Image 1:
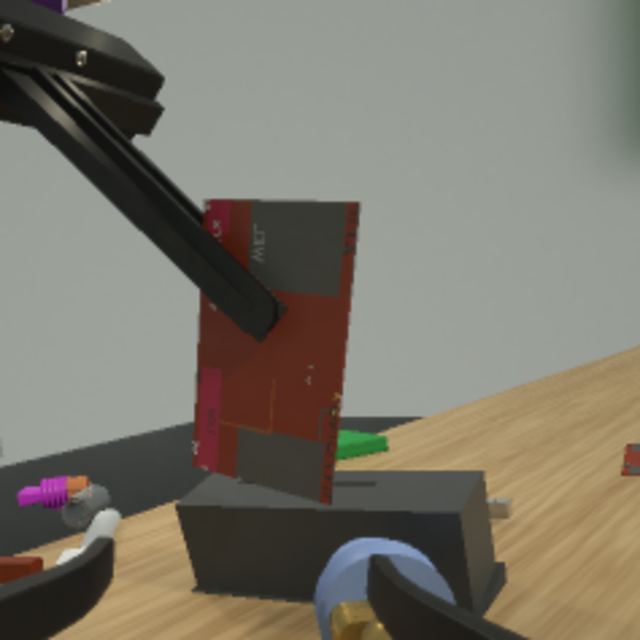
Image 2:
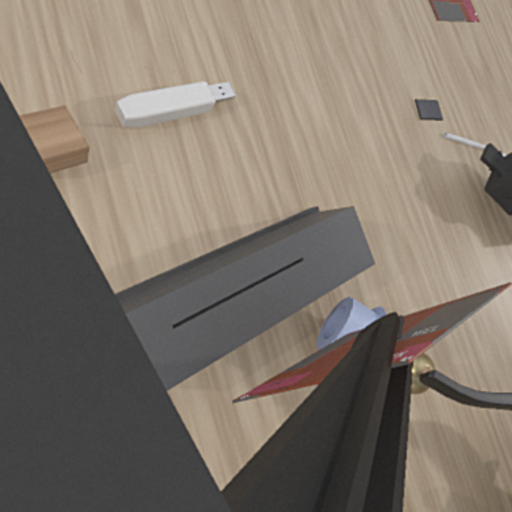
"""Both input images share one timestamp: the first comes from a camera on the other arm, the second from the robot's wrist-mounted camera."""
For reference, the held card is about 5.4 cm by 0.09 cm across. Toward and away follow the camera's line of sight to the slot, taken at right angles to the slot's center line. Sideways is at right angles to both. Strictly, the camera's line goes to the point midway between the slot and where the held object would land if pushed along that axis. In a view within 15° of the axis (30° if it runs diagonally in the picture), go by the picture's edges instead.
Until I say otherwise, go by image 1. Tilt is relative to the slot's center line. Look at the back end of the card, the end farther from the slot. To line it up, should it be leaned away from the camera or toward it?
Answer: Toward it

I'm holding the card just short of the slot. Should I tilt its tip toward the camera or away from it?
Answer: Away from the camera.

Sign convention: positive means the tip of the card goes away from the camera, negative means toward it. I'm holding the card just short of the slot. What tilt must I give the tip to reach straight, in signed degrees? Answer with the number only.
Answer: 4

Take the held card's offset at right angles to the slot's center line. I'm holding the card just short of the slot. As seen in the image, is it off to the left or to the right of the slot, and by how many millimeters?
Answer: To the left, 15.0 mm

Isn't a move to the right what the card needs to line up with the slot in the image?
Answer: Yes

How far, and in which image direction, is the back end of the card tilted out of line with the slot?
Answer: 16° to the right

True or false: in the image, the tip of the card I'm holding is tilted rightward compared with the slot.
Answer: False

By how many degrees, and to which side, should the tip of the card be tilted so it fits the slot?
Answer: 16° to the right

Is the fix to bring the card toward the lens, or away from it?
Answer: Away from the lens, 28.3 mm.

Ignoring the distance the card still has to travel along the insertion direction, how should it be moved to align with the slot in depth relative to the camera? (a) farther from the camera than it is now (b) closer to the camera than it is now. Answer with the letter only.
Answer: a
